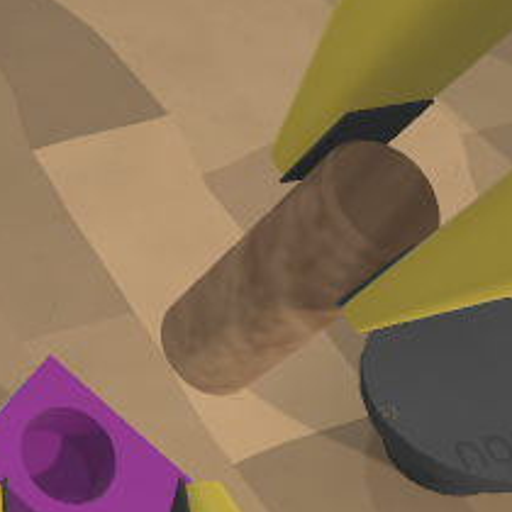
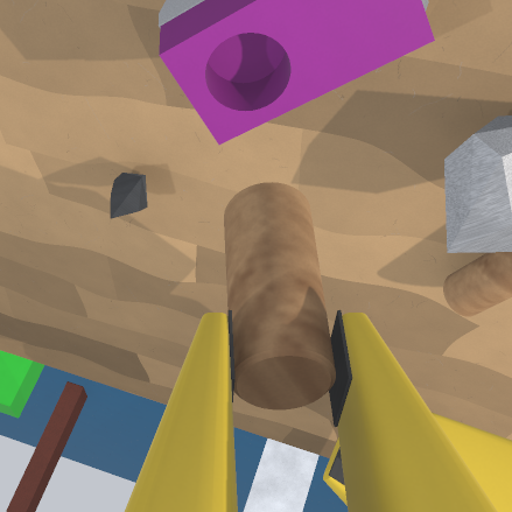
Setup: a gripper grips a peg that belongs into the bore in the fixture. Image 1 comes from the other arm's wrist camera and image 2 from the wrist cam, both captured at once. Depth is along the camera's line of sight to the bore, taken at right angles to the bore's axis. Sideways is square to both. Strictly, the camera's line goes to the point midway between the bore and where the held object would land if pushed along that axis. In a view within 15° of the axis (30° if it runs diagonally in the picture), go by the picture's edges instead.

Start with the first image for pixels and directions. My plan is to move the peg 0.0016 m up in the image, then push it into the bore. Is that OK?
Yes. It's already straight, so go ahead.
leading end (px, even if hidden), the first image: x=207, y=347
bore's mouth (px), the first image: x=69, y=454
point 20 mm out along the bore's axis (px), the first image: x=104, y=424
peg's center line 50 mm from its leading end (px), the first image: x=378, y=203
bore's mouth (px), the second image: x=247, y=73
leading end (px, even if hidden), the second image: x=266, y=213
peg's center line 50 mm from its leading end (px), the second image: x=282, y=376
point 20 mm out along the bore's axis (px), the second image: x=251, y=112
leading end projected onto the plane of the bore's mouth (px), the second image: x=252, y=72
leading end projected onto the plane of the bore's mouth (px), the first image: x=73, y=459
